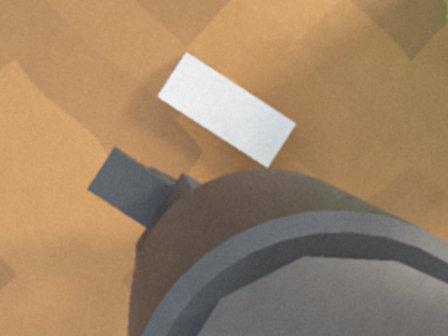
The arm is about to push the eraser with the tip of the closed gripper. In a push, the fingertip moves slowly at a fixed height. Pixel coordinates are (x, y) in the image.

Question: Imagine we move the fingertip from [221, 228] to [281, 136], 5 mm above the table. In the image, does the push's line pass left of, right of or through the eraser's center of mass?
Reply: Right of it

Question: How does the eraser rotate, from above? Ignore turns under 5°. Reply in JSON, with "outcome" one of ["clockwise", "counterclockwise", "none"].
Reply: {"outcome": "counterclockwise"}
